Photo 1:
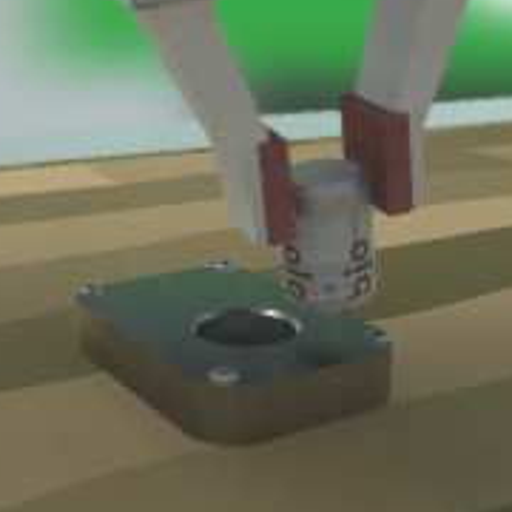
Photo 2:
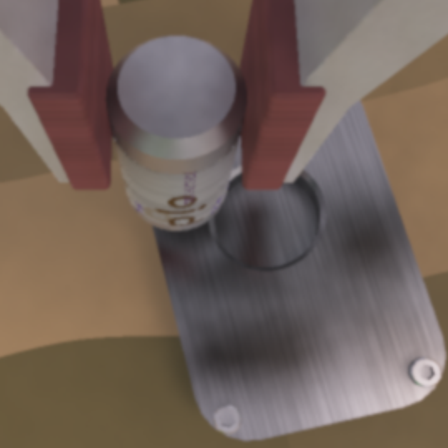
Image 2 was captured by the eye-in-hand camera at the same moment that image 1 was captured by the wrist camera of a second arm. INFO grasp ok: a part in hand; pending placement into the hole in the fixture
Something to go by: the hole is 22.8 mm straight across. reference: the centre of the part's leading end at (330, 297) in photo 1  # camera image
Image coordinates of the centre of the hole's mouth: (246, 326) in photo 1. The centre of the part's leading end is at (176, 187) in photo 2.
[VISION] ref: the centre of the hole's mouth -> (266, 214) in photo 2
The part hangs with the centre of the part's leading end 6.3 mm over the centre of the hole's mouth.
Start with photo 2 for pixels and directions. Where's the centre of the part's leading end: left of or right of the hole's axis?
Left

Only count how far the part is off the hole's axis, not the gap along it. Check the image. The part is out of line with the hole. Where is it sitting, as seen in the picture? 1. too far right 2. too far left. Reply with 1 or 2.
2

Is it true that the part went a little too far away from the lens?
Yes

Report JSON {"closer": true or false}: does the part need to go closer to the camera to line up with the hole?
{"closer": true}

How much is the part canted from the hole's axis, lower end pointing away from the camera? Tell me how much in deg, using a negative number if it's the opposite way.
-5

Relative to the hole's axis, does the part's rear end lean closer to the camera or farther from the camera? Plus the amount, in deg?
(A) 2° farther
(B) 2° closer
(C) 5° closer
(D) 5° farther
D

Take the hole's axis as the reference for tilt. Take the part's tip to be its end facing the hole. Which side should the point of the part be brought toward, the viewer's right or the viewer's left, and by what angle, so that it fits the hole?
The viewer's right, 10°

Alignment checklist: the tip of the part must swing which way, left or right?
right
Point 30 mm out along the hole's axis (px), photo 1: (247, 196)
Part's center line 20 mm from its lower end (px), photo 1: (324, 216)
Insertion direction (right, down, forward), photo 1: [0.00, 0.97, 0.24]
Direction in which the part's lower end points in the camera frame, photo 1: [0.11, 0.92, 0.38]
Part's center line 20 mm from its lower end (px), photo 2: (176, 129)
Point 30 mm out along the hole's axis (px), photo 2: (275, 150)
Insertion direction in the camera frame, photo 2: [0.16, 0.12, 0.98]
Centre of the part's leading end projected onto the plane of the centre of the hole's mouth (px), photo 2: (180, 198)
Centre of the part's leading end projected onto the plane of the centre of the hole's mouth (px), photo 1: (330, 324)
